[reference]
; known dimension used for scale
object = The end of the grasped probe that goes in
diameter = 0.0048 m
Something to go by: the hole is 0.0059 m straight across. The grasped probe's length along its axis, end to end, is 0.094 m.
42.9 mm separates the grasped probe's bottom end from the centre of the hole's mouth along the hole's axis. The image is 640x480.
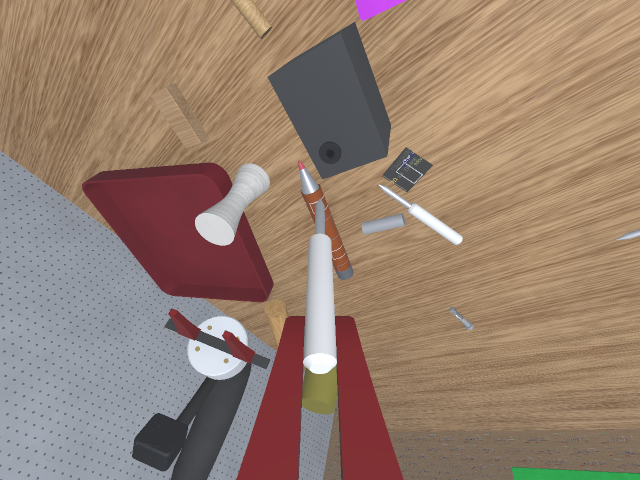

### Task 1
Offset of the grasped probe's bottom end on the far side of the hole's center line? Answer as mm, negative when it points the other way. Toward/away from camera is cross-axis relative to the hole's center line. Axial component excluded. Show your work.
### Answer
Tip at [320, 199], hole at [329, 153]
Gap along the axis ≈ 42.9 mm
Pushed straight in, it lands at [334, 162]
Its miss has a component of 6.0 px to the far side
Scale that way ≈ 1.43 px/mm
Offset = 6.0 / 1.43 = 4.2 mm
=> 4.2
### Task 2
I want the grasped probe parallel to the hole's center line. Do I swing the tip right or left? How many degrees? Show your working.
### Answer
Tip at [320, 199]
50 mm back along its center line: [320, 263]
If it were straight, that would be at [293, 265]
The difference has a component of 23.3 px right
At about 2.43 px/mm, that's 23.3 / 2.43 = 9.6 mm
Its tail end leans asin(9.6 / 50) = 11° that way, so its tip points left
=> 11° right
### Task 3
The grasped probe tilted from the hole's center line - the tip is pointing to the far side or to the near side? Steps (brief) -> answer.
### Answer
Tip at [320, 199]
50 mm back along its center line: [320, 263]
If it were straight, that would be at [293, 265]
The difference has a component of 9.3 px to the near side
At about 1.62 px/mm, that's 9.3 / 1.62 = 5.7 mm
Its tail end leans asin(5.7 / 50) = 7° that way, so its tip points to the far side
=> Far side
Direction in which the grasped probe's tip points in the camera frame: [0.00, -0.63, 0.77]
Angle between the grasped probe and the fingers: 0°
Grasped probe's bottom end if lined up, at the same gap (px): [313, 189]
